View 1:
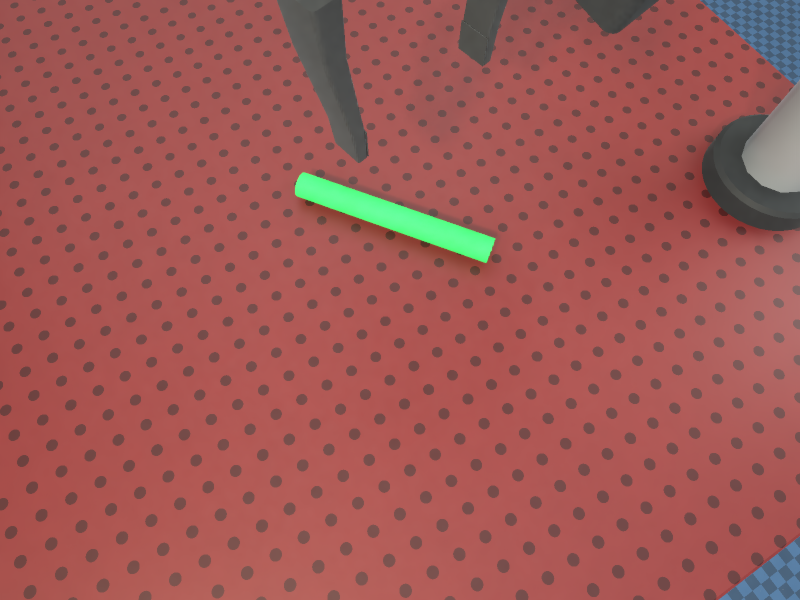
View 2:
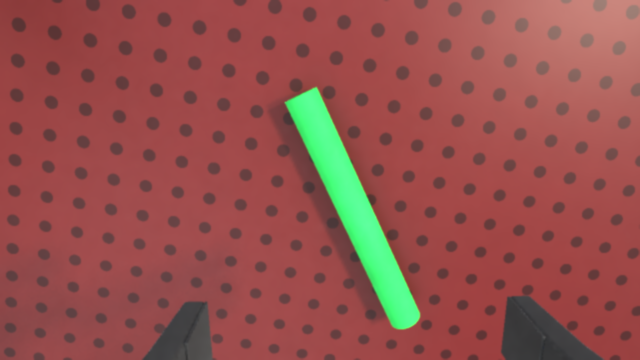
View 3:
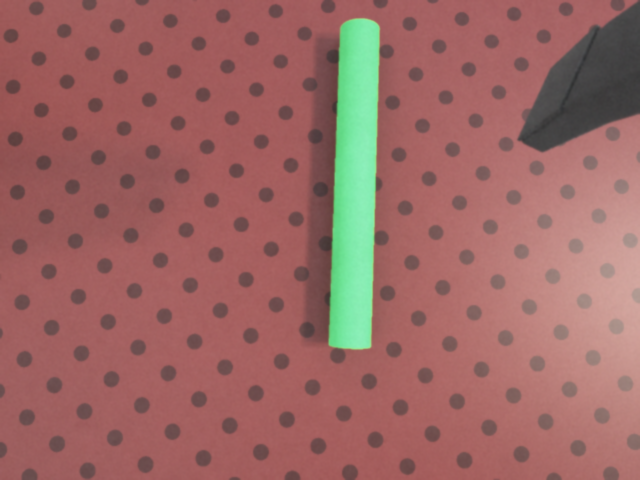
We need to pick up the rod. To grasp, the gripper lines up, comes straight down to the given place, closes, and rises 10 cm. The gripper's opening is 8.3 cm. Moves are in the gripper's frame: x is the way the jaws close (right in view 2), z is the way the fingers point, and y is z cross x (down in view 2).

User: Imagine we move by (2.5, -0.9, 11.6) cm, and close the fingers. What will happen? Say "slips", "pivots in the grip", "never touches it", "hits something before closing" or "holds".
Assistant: holds
